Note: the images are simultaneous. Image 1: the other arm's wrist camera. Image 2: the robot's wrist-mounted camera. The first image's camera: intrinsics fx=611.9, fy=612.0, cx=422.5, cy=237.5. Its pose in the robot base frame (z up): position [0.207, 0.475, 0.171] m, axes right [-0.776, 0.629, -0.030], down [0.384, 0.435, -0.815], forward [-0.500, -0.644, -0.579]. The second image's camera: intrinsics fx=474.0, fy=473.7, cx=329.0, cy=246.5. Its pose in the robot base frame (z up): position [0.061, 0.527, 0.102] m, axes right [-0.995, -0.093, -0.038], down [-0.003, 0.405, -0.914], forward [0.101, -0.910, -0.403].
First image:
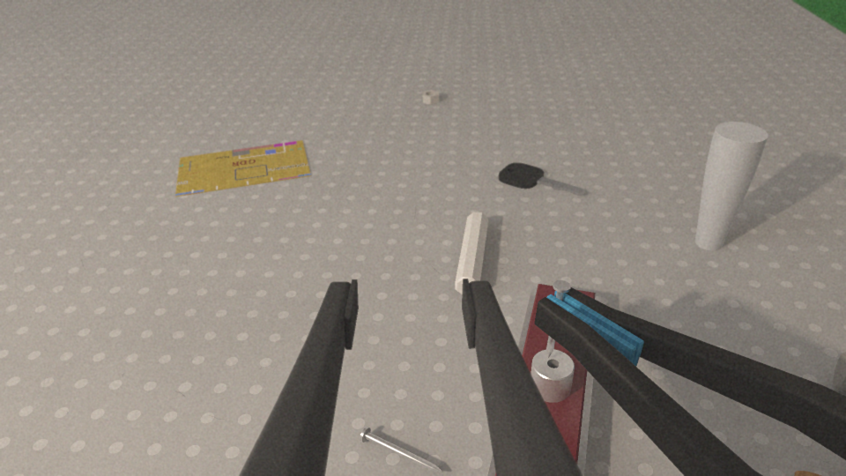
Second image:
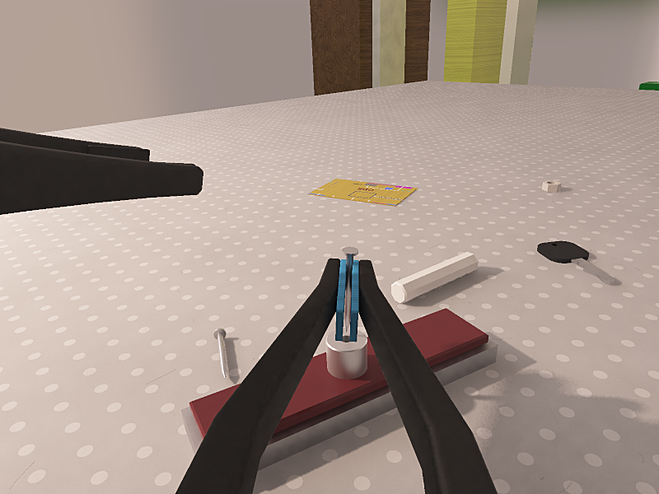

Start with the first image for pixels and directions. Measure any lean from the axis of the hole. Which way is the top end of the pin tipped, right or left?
It's tipped right.

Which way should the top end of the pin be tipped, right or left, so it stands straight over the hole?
It should be tipped left.

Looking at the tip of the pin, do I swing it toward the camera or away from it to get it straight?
Away

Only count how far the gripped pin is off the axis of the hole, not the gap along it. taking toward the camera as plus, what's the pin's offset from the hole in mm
-1.3 mm

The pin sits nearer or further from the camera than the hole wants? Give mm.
Further, 1.3 mm.
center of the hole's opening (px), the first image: (553, 363)
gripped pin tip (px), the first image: (548, 357)
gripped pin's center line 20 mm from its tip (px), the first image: (556, 316)
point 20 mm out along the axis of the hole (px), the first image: (558, 324)
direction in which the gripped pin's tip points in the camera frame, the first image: [-0.02, 0.83, 0.55]
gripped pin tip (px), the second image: (346, 331)
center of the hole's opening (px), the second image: (346, 338)
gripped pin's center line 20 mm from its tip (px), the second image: (348, 285)
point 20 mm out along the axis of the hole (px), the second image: (345, 292)
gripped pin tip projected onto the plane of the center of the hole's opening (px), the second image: (346, 335)
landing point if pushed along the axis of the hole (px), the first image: (548, 360)

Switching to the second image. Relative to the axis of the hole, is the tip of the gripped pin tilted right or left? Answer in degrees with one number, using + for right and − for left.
-4

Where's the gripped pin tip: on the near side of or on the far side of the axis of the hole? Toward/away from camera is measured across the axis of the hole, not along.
far side

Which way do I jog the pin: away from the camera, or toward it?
toward
